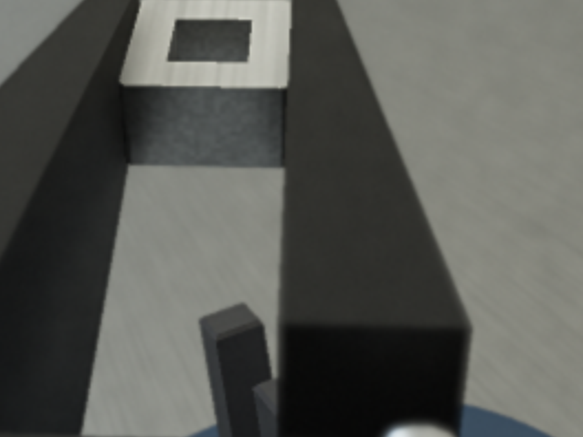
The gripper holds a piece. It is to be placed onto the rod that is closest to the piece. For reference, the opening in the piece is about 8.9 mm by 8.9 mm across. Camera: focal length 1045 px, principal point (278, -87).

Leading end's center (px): (213, 118)
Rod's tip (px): (290, 387)
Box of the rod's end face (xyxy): [258, 367, 323, 408]
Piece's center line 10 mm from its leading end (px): (210, 46)
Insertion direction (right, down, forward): [0.15, 0.98, 0.12]
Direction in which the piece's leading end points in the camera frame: [0.00, 0.90, 0.44]
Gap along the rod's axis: 33.8 mm
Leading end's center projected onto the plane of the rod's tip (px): (257, 386)
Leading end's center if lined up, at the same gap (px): (246, 116)
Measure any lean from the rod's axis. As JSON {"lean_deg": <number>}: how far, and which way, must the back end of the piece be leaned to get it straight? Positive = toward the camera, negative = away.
{"lean_deg": -20}
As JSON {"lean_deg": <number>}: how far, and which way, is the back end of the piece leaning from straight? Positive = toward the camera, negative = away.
{"lean_deg": 20}
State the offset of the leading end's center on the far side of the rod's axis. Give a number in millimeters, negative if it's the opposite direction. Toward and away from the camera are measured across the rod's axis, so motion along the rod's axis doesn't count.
1.5
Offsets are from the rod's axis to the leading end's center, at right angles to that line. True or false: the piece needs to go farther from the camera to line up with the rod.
False
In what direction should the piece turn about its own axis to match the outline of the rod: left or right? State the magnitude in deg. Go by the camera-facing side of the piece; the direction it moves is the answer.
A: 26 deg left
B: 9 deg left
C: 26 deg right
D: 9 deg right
C
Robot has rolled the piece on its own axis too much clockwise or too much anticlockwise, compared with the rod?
clockwise
